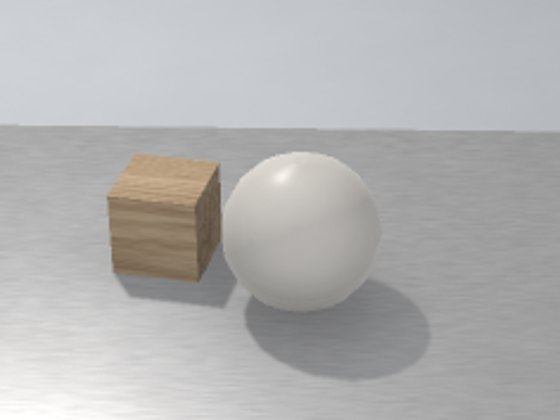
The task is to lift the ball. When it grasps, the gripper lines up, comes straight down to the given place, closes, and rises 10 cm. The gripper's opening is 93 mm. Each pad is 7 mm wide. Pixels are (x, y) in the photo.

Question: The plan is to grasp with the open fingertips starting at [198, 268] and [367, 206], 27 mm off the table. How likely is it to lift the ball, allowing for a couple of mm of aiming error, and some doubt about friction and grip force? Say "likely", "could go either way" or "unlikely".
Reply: likely
